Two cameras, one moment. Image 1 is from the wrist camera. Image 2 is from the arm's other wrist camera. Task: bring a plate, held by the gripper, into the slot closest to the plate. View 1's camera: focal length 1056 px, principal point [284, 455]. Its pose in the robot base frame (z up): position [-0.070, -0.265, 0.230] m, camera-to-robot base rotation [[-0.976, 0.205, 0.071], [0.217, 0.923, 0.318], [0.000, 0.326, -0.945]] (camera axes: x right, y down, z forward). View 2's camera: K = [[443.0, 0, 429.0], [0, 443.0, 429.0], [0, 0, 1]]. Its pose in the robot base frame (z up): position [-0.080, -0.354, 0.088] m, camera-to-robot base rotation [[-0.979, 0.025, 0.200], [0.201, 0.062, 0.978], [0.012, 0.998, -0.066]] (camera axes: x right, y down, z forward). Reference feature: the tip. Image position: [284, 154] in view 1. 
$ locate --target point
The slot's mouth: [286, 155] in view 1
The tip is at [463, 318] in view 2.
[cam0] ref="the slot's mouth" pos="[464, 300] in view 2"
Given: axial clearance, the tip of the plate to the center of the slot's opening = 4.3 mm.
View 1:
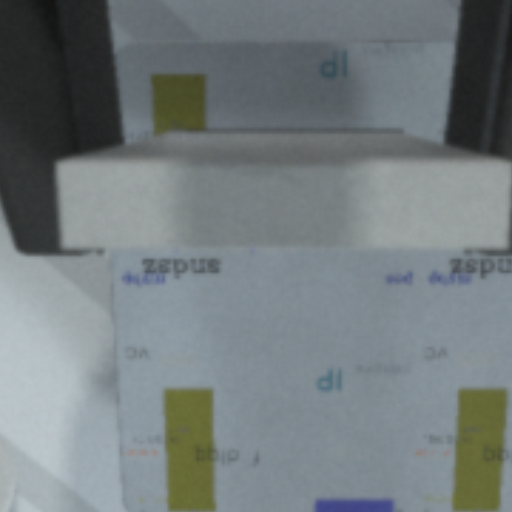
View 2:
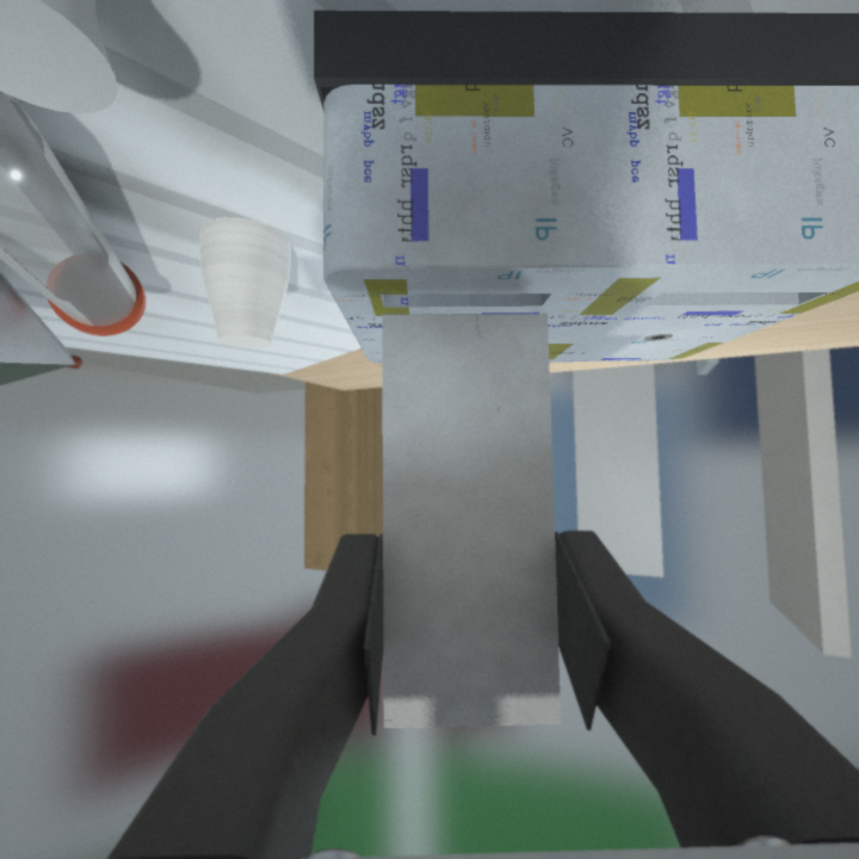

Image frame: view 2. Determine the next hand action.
It's lined up and straight, so guide it straight in.
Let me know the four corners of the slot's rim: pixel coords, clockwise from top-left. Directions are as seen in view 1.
[169, 129], [403, 129], [402, 181], [171, 181]
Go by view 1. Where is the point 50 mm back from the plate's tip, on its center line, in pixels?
[284, 176]
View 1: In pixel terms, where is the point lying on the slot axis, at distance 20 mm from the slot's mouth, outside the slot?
[287, 163]
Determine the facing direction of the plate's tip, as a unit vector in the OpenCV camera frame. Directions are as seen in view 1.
[0.00, -0.32, 0.95]
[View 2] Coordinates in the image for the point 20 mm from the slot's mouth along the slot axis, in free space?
[466, 387]
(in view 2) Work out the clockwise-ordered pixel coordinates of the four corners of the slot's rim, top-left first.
[380, 294], [552, 293], [542, 306], [383, 307]
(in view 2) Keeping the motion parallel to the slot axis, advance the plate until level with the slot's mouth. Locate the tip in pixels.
[463, 300]
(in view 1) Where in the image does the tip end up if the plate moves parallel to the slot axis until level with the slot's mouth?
[284, 153]
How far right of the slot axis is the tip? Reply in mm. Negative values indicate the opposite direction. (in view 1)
-0.4
